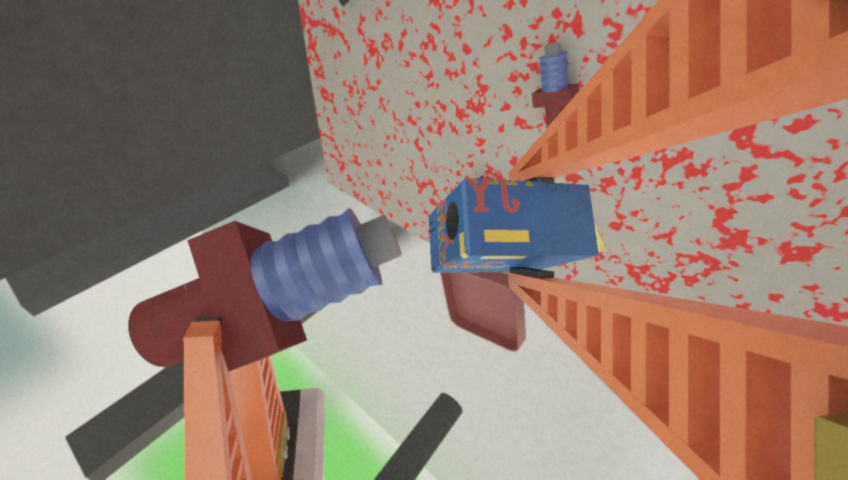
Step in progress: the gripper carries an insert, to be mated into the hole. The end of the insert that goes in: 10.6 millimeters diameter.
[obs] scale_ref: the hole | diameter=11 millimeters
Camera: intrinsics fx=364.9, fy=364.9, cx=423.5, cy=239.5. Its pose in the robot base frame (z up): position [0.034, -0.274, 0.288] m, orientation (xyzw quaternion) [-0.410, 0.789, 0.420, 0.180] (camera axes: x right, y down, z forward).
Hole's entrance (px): [452, 220]
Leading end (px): [393, 234]
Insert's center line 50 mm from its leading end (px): [193, 318]
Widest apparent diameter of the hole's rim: 39 px
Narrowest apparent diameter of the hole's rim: 13 px
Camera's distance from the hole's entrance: 10.3 cm
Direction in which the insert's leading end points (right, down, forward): [0.92, -0.38, 0.03]
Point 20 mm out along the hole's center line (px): [381, 218]
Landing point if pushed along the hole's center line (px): [468, 236]
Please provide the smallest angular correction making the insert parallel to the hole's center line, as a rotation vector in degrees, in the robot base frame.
[12, 17, -16]
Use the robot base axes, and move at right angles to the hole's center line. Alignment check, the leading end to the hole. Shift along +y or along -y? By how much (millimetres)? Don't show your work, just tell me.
+y, 10.1 mm
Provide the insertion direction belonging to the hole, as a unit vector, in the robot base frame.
[-0.60, -0.27, -0.75]
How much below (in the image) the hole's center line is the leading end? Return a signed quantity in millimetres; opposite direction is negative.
3.9
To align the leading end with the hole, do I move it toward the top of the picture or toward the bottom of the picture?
Up
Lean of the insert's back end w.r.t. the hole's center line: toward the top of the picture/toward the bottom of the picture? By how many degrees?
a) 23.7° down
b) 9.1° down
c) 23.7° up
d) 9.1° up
a
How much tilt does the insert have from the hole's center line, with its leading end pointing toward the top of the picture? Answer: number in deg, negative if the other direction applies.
23.7
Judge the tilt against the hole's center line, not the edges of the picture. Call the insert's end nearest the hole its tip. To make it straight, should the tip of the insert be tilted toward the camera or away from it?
The tip should be tilted 12.2° away from the camera.
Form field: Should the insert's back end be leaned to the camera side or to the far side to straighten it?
The back end should be leaned 12.2° to the camera side.
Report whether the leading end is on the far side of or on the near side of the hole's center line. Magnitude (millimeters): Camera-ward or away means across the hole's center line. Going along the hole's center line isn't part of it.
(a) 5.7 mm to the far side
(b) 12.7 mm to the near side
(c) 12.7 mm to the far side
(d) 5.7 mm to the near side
b
